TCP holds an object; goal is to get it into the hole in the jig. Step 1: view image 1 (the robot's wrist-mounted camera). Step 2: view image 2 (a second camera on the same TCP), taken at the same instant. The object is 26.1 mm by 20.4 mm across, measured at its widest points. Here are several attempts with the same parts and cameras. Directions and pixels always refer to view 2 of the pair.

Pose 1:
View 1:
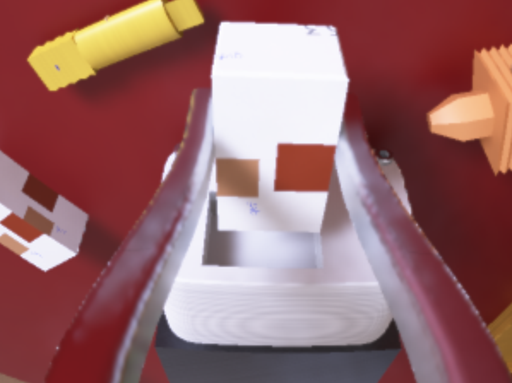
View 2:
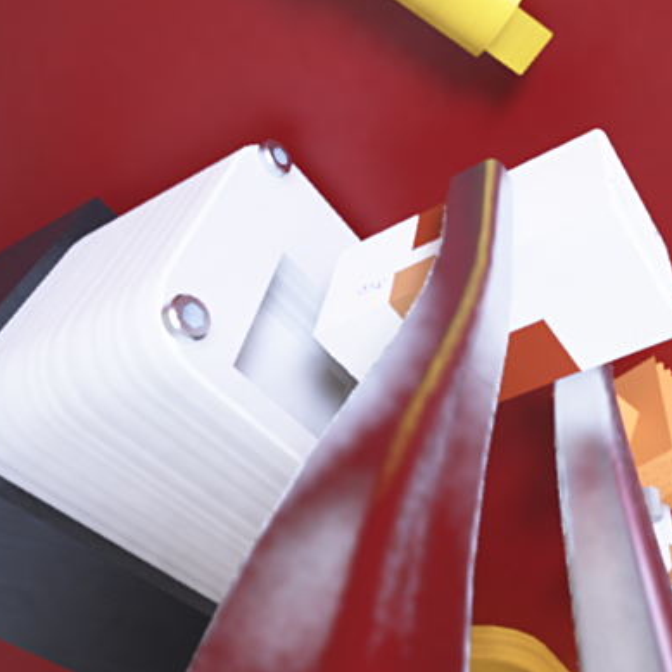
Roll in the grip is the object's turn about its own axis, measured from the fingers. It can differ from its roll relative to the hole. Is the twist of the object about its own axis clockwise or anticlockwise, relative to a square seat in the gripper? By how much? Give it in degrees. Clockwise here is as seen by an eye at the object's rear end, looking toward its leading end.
0 deg
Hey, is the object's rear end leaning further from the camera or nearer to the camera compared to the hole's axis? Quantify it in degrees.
0 deg
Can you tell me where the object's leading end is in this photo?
(373, 343)
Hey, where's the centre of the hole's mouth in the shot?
(326, 365)

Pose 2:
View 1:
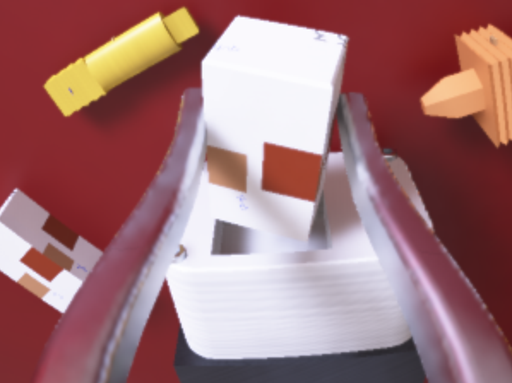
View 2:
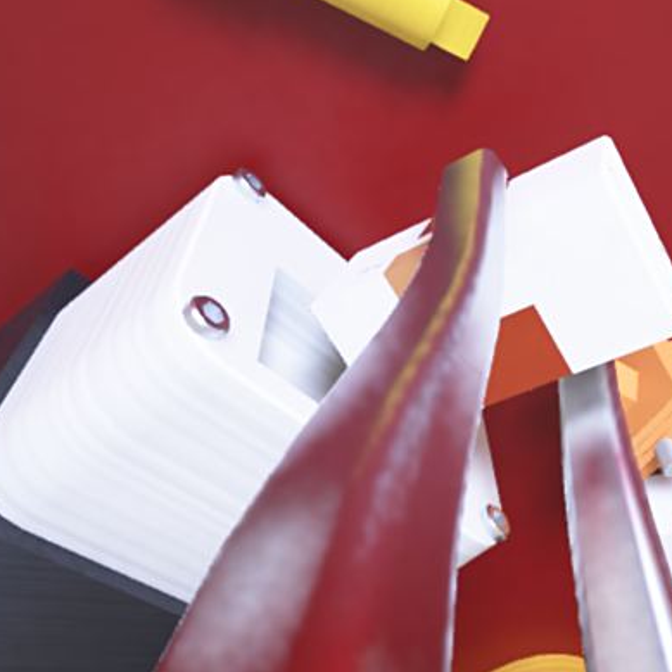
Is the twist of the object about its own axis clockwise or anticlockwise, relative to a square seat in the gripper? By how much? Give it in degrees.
Clockwise, 17 deg
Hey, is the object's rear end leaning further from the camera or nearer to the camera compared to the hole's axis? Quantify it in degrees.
Nearer, 8 deg
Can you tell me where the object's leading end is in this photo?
(373, 343)
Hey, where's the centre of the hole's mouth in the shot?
(340, 363)

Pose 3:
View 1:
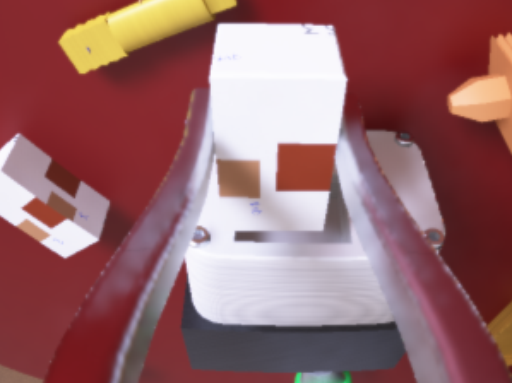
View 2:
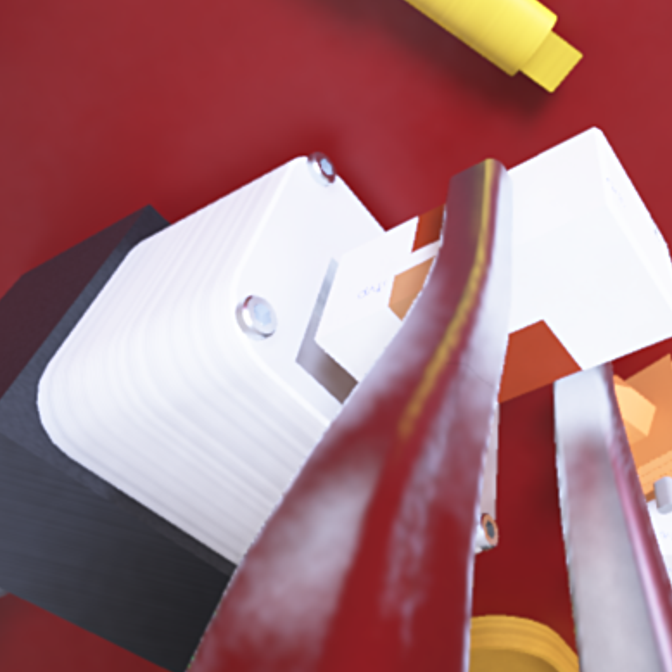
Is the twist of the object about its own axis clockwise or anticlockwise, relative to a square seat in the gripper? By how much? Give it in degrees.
0 deg
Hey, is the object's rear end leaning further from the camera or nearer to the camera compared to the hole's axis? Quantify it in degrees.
Nearer, 1 deg
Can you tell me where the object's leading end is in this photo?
(376, 345)
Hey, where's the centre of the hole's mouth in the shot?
(372, 362)

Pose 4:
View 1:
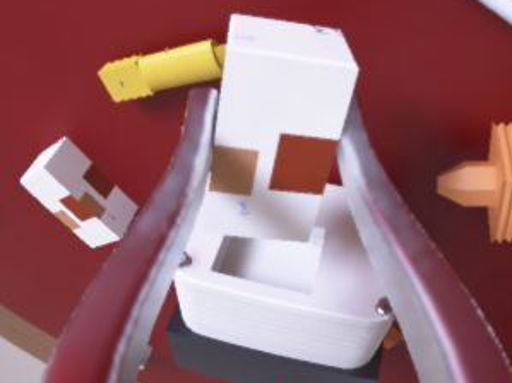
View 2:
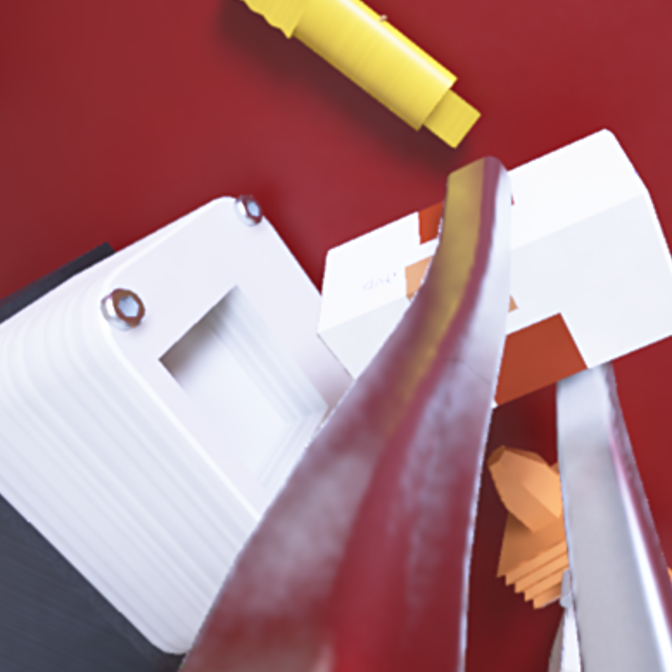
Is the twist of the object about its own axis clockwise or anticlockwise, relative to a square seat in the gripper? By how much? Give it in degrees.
Anticlockwise, 1 deg
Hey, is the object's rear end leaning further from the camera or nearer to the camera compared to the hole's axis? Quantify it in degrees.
Further, 12 deg
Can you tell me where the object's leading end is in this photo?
(363, 348)
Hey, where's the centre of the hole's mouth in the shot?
(254, 386)

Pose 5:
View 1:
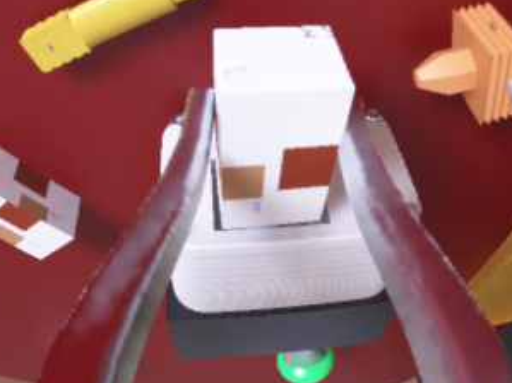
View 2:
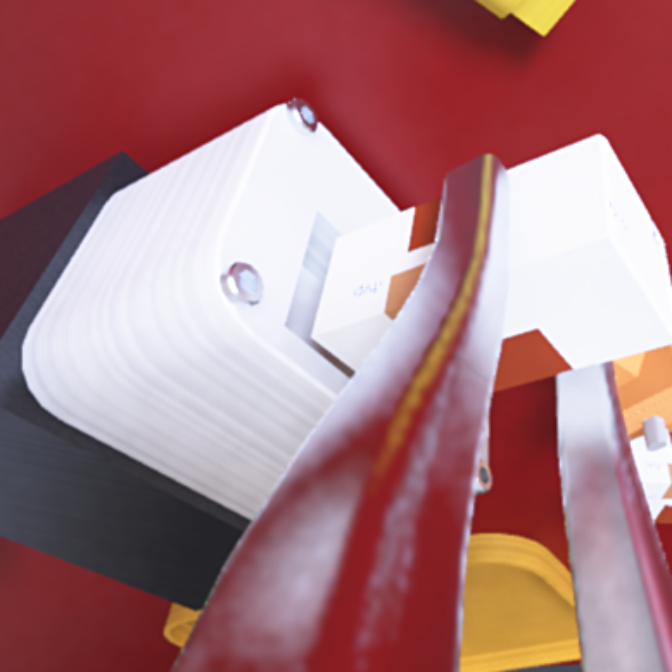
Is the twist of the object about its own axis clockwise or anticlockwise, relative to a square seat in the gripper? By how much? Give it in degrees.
Anticlockwise, 8 deg
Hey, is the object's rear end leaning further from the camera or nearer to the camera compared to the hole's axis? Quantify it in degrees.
Nearer, 2 deg
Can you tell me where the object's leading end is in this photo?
(371, 328)
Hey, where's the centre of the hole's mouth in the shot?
(362, 318)
